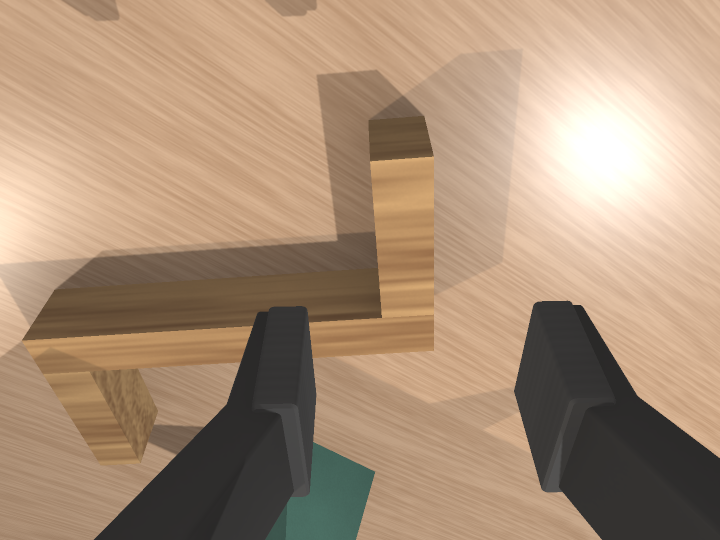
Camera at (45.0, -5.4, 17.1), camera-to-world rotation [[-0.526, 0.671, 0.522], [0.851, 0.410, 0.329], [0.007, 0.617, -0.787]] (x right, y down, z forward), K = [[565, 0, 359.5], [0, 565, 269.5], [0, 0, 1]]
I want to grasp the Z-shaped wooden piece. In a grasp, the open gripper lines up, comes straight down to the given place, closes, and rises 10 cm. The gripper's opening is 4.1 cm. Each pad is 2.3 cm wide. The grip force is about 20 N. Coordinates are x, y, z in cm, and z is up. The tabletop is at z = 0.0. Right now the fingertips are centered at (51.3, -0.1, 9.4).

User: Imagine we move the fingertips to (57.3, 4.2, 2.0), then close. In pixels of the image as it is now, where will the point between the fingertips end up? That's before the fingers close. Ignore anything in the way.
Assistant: (401, 344)

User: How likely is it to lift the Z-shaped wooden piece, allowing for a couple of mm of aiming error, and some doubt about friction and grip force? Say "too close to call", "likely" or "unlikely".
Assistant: unlikely
